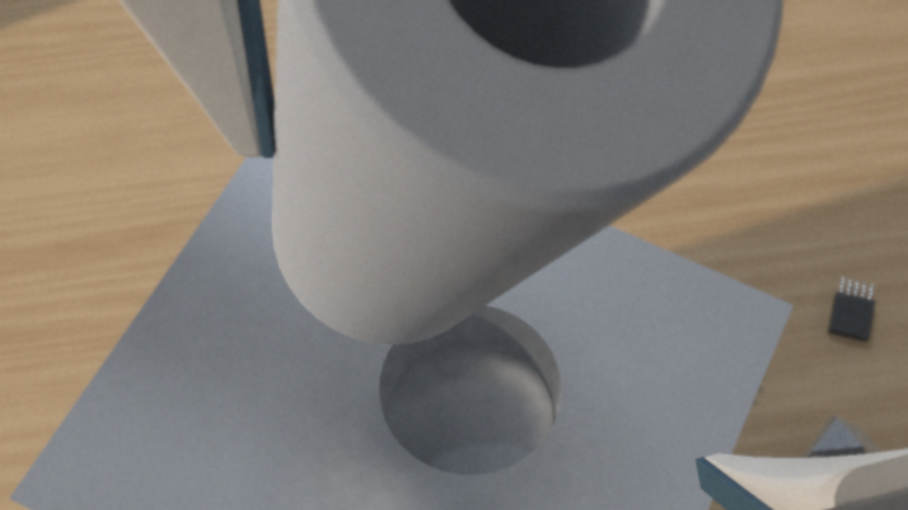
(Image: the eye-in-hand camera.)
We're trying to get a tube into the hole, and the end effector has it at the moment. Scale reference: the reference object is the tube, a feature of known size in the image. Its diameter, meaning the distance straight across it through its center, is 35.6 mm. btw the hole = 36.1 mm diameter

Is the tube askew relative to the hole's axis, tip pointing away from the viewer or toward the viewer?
away

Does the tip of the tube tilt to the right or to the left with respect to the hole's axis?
left

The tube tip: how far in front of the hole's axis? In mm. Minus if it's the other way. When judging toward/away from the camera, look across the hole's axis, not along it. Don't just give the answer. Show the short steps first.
Tip at (389, 230), hole at (470, 386)
Gap along the axis ≈ 46.6 mm
Pushed straight in, it lands at (406, 347)
Its miss has a component of 43.7 px away from the viewer
Scale that way ≈ 4.66 px/mm
Offset = 43.7 / 4.66 = 9.4 mm
Final answer: -9.4
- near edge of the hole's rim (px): (477, 474)
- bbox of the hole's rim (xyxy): [379, 304, 561, 474]
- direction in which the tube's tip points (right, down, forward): [-0.23, 0.07, 0.97]
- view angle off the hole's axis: 21°
